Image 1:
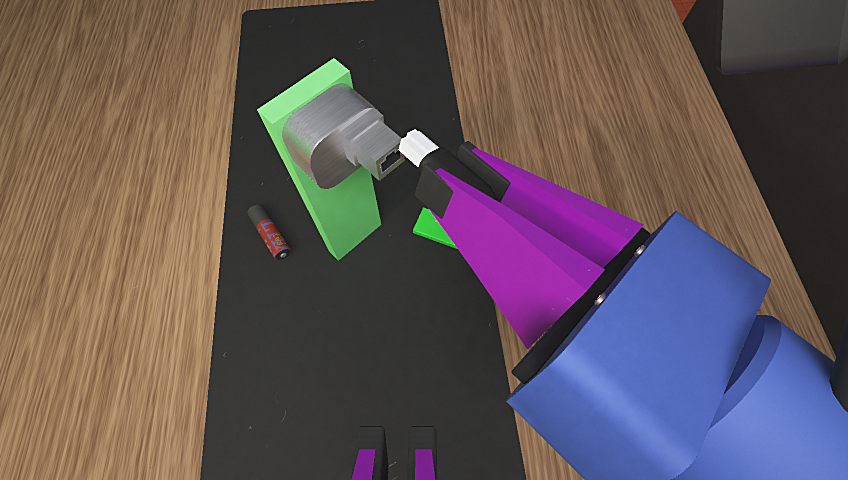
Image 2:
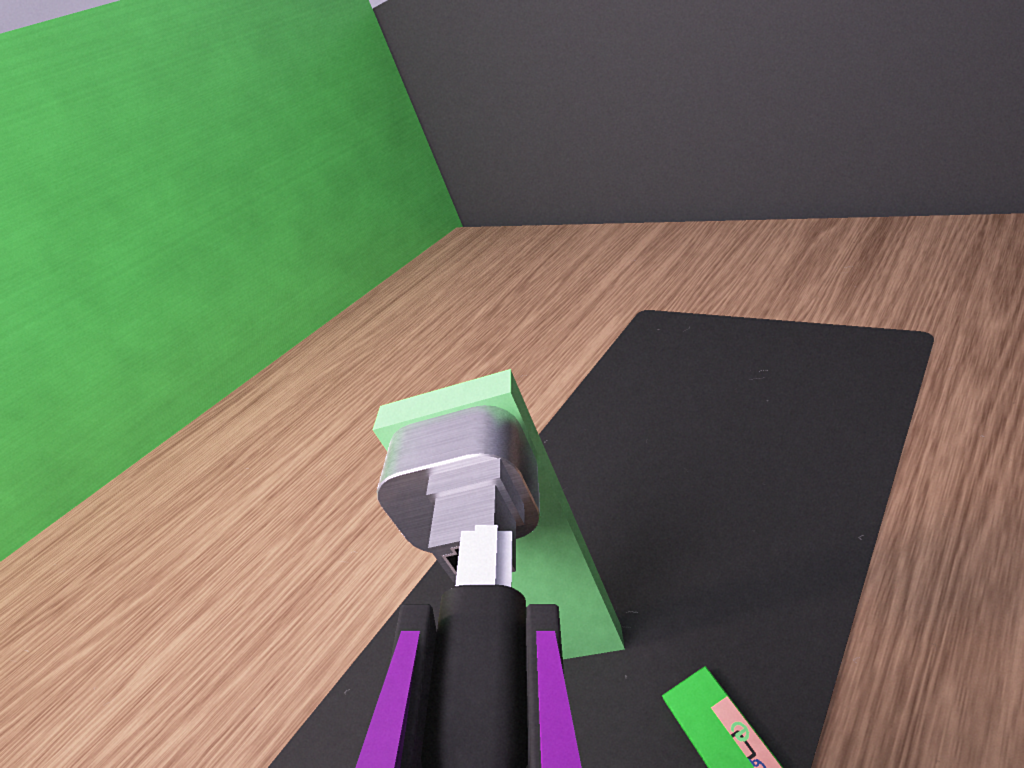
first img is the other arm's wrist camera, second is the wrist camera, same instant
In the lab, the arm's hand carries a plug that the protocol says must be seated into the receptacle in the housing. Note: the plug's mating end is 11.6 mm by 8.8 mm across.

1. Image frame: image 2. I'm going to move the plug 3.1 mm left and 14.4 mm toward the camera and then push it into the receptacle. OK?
No. That move goes the wrong way. Turn the plug 19° counterclockwise, as seen from its tail end. Move the plug 3.1 mm left and 14.4 mm away from the camera. Then push it straight in.
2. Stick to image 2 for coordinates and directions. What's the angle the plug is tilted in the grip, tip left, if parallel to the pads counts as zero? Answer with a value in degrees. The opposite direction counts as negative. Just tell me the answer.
-1
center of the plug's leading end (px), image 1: (408, 140)
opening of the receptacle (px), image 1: (390, 160)
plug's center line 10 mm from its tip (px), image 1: (423, 152)
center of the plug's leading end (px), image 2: (487, 539)
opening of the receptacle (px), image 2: (473, 560)
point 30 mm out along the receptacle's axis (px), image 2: (464, 684)
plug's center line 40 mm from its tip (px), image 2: (475, 735)
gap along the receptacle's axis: 4.0 mm
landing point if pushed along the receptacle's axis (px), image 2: (487, 525)
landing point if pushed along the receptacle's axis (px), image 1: (402, 135)
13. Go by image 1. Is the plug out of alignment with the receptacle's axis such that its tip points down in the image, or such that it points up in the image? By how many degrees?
up, 1°
